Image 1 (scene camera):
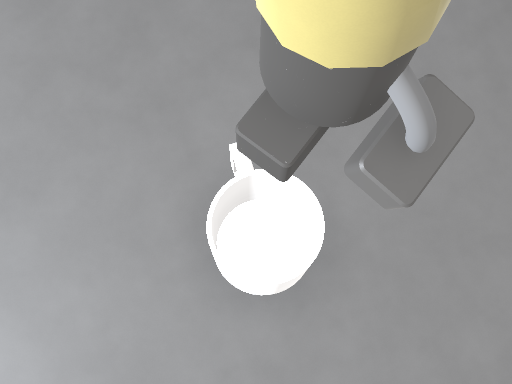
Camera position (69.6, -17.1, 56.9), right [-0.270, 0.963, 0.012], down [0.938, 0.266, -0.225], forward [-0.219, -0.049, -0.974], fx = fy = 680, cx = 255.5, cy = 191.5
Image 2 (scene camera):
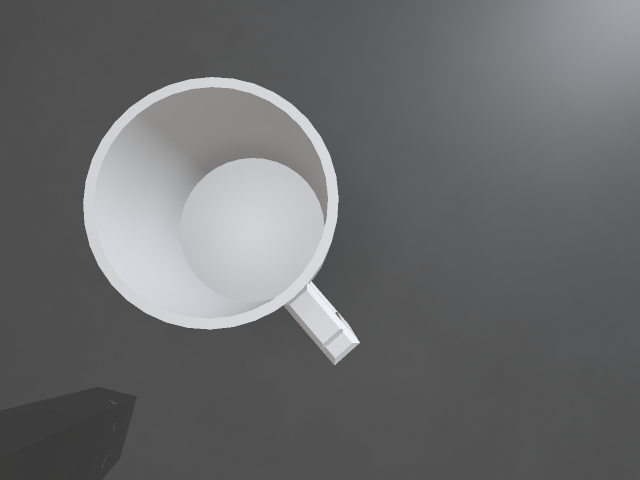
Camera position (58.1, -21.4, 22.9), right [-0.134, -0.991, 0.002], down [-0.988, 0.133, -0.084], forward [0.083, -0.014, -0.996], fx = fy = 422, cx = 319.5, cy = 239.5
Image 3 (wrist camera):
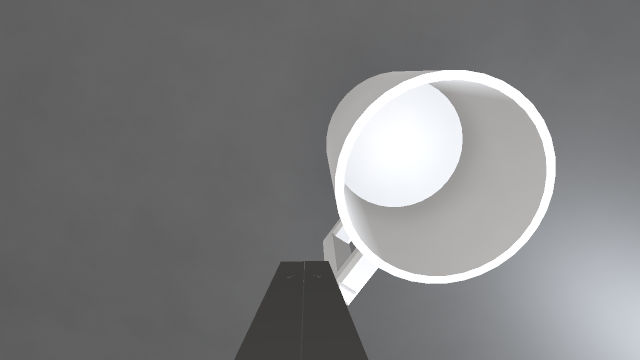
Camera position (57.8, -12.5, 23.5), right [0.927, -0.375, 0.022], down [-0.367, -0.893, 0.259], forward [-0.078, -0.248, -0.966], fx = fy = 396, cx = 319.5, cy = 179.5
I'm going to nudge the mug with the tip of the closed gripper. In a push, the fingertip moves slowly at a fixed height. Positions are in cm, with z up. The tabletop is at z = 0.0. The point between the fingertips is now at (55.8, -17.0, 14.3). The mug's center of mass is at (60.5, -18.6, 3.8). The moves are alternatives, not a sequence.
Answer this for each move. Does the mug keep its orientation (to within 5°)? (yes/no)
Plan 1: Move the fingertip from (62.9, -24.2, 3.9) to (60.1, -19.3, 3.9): no
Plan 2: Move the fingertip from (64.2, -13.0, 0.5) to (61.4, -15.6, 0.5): no
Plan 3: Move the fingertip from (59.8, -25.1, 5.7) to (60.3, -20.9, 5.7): yes
